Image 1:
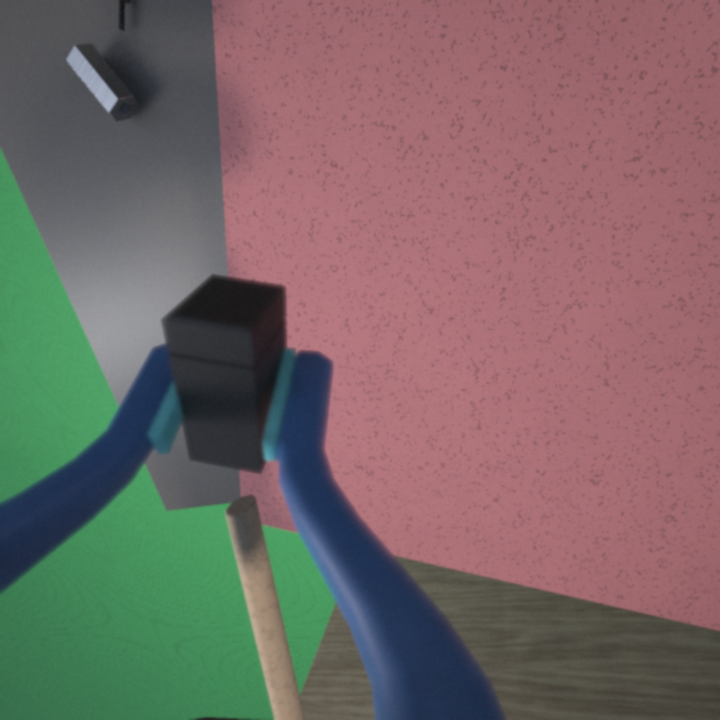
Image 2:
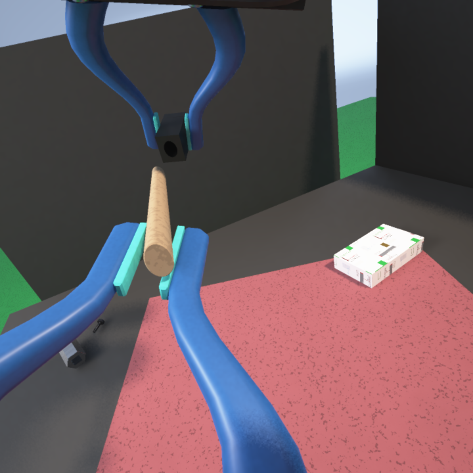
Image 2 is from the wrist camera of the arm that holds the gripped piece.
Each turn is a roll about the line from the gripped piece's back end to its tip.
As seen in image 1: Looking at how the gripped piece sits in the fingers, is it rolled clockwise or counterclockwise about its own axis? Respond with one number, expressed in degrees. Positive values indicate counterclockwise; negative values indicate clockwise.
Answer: -19.8
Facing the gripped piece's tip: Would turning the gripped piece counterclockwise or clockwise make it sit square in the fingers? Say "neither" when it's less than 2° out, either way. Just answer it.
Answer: Counterclockwise
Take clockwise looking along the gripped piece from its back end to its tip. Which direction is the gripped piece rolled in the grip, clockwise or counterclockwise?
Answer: Counterclockwise
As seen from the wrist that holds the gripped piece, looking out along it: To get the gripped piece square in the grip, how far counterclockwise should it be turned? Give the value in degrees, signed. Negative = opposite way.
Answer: -19.8
